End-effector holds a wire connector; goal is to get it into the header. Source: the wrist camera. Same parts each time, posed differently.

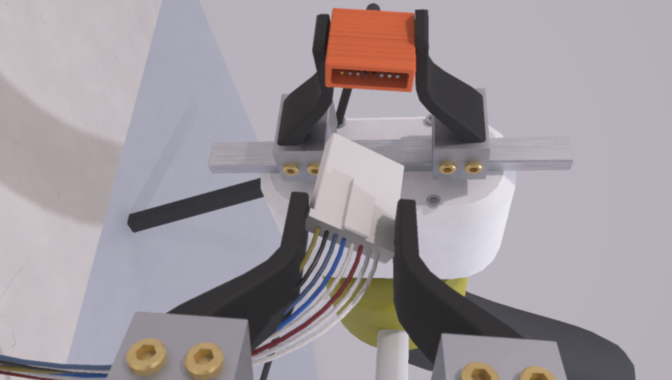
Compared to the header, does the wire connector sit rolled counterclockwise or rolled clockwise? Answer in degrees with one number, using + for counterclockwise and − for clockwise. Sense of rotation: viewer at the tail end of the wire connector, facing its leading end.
-25
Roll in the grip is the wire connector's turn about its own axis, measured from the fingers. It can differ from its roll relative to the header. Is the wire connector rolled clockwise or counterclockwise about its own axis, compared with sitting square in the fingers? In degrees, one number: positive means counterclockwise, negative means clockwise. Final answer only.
-25
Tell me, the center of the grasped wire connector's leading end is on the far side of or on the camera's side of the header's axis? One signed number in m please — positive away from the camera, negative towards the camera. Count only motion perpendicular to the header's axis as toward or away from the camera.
0.0057
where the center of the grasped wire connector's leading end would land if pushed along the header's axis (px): [368, 95]
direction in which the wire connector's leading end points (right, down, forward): [0.16, -0.75, 0.64]

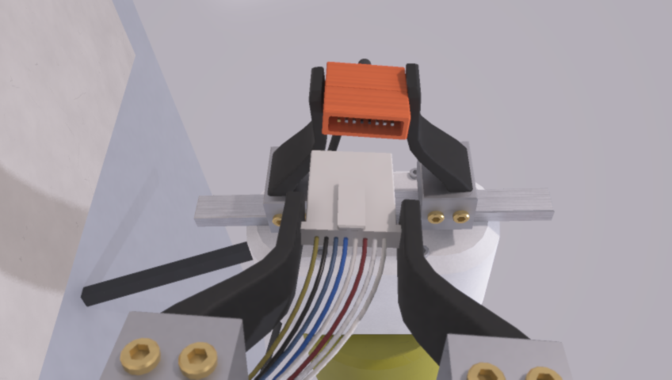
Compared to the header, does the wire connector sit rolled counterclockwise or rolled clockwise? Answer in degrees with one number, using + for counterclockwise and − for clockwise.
2
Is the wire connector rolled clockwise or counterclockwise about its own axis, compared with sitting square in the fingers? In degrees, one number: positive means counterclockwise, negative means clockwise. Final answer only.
0
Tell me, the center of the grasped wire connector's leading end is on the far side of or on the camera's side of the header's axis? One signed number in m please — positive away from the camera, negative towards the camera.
-0.0018
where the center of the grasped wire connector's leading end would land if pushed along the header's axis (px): [351, 120]
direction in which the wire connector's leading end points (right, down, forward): [0.01, -0.70, 0.72]

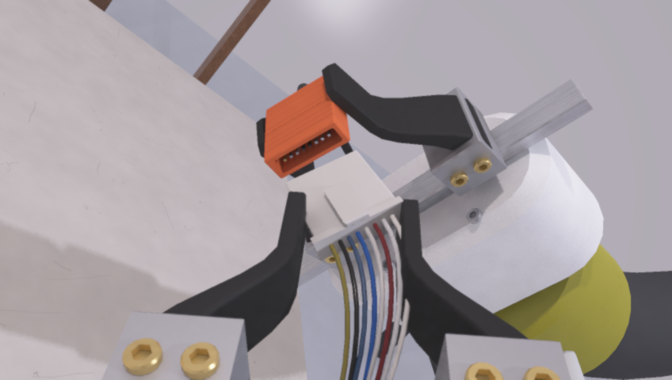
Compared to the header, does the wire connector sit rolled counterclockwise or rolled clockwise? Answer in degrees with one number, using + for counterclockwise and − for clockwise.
-18
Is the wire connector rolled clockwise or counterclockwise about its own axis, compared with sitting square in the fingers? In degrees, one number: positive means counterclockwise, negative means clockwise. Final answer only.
20
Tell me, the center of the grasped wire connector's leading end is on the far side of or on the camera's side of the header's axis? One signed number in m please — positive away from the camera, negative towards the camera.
-0.0024
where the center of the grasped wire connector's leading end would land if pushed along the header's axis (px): [321, 143]
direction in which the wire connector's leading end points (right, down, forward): [-0.34, -0.49, 0.80]

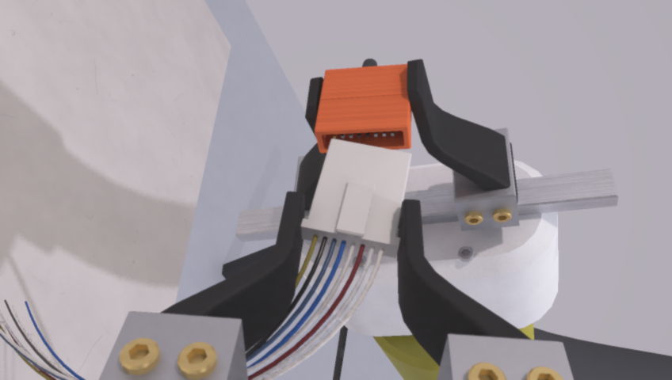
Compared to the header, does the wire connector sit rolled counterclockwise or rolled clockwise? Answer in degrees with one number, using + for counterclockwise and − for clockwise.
-12
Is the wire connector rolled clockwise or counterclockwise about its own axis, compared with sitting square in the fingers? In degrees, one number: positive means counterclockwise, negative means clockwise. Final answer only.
-1
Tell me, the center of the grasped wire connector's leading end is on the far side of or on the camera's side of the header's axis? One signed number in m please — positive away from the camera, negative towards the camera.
0.0002
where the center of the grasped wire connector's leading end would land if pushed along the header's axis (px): [371, 141]
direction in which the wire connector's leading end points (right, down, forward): [0.21, -0.79, 0.58]

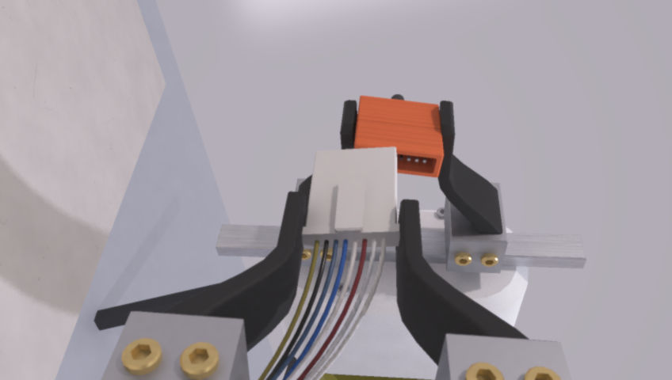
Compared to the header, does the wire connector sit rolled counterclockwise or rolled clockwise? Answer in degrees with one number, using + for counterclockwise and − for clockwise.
12
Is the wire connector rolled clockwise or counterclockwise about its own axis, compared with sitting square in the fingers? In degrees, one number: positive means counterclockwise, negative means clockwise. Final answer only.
9
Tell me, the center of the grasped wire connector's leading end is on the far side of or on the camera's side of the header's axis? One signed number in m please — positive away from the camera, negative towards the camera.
-0.0071
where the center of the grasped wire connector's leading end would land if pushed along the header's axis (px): [357, 137]
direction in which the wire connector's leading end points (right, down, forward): [0.06, -0.74, 0.67]

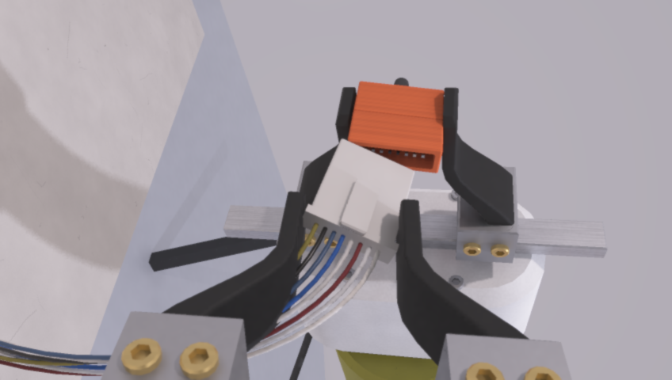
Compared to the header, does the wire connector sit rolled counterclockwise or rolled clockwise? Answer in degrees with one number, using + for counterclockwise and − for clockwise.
-16
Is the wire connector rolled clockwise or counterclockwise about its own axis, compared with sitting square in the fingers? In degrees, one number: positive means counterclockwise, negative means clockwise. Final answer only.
-17
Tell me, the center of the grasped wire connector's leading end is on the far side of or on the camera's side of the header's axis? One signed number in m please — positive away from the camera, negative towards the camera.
0.0003
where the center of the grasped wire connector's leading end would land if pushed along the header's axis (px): [376, 156]
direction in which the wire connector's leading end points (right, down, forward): [0.26, -0.67, 0.69]

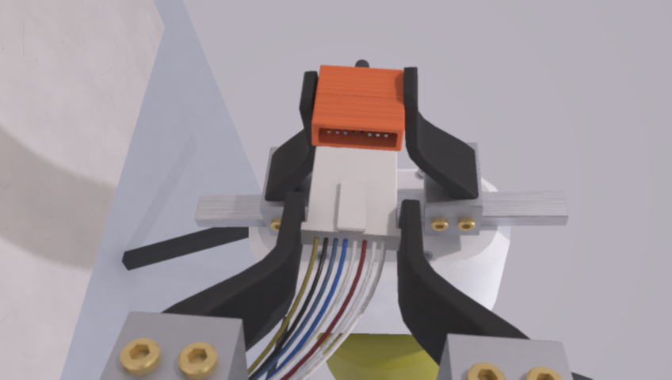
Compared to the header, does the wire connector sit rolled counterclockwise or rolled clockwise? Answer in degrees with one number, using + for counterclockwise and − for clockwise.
0
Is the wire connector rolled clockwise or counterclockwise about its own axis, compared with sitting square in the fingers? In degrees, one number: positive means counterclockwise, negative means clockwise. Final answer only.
0
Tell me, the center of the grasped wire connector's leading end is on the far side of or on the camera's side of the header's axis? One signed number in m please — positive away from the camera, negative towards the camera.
0.0000
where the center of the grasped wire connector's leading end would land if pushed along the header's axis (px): [357, 137]
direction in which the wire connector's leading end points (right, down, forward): [0.06, -0.74, 0.67]

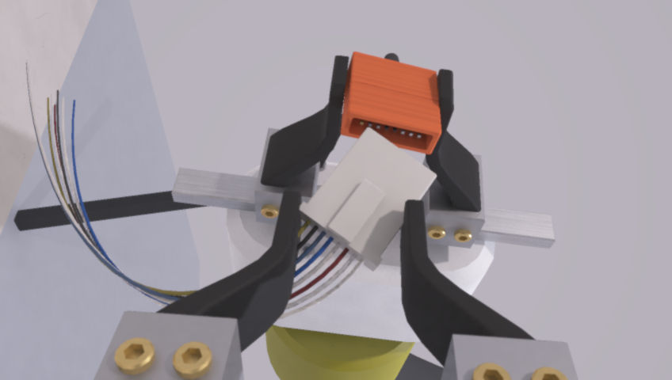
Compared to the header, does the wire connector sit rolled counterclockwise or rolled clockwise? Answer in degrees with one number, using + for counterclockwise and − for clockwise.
-2
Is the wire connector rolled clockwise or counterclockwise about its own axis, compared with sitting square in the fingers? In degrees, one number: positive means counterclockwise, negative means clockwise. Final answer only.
-9
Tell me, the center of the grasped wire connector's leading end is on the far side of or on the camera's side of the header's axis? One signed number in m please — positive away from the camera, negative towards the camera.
0.0011
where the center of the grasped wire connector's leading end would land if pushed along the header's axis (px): [400, 137]
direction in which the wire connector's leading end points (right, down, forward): [0.57, -0.74, 0.36]
